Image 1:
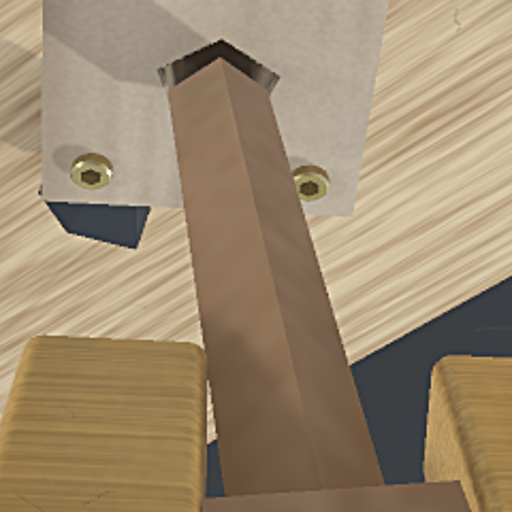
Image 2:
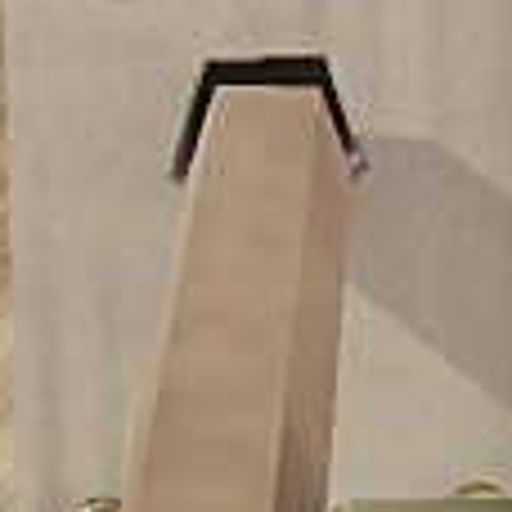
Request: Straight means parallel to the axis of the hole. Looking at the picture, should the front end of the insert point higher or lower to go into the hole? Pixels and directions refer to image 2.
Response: lower
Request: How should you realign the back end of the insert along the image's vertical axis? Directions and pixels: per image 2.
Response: Tilt it up
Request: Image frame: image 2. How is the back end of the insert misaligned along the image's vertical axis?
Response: Tilted down
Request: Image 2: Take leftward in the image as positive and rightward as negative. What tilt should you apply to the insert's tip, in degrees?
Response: 7°
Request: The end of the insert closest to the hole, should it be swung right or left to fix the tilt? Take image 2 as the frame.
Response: It should be swung left.
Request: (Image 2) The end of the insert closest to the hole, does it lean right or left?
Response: It leans right.
